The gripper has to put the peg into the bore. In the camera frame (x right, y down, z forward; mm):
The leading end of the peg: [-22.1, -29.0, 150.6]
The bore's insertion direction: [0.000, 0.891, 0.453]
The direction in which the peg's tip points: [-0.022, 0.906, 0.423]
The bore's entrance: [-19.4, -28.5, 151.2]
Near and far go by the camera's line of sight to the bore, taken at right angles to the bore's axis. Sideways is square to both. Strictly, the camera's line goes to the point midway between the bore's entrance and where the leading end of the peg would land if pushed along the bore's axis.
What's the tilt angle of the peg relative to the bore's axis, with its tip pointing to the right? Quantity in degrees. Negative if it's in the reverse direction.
-2
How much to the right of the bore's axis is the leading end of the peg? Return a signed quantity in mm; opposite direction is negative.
-2.8
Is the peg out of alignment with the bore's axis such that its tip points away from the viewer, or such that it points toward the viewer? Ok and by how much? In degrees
toward, 2°
